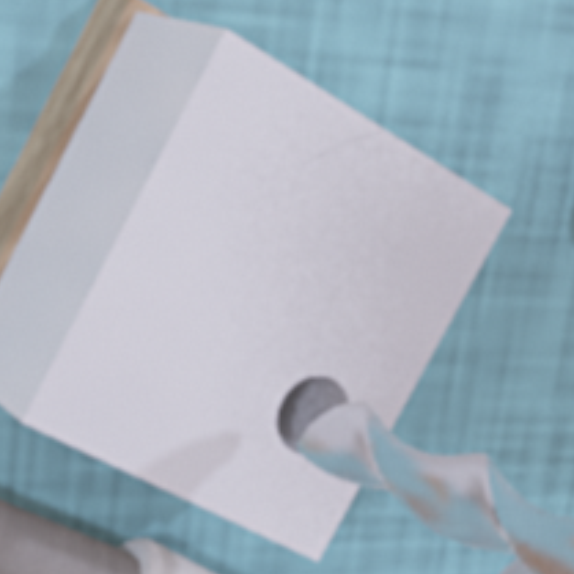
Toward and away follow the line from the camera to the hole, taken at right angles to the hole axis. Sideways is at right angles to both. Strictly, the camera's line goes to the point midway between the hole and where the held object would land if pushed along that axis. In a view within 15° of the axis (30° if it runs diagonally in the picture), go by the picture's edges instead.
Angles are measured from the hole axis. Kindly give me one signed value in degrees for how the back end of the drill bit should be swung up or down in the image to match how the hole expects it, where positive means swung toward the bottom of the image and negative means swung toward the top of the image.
+2°

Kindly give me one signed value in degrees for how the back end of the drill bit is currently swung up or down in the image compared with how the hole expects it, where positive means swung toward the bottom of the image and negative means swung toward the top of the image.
-2°

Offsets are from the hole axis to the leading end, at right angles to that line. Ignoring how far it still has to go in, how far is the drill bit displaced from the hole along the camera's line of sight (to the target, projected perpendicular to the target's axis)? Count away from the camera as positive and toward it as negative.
-5.1 mm
